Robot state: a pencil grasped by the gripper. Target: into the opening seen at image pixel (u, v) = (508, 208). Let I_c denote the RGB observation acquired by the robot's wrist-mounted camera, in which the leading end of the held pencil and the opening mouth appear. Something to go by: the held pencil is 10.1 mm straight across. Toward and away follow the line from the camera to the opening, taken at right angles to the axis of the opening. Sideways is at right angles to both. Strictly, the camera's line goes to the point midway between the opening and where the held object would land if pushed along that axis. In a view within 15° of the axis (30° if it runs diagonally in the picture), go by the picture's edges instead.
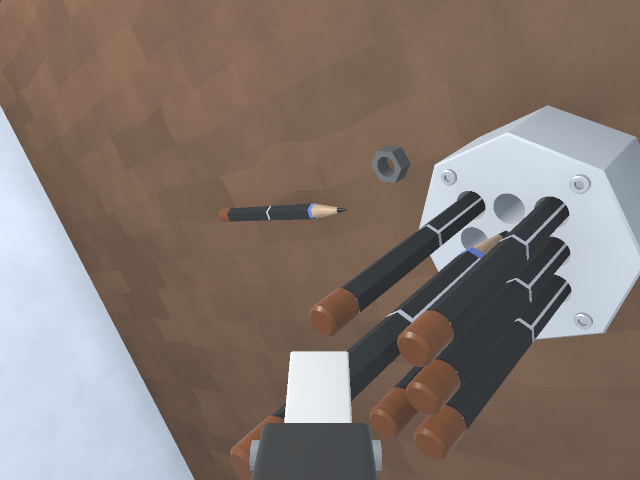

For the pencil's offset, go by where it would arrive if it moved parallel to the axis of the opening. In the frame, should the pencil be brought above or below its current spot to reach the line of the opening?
Above
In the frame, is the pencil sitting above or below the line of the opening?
Below
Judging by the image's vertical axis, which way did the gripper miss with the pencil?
Down
